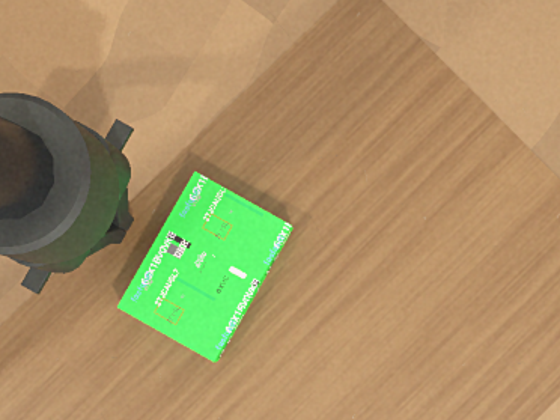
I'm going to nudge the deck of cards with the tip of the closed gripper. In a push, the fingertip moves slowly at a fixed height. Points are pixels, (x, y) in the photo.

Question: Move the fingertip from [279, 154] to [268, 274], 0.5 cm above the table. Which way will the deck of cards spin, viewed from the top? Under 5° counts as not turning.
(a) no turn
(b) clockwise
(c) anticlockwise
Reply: b
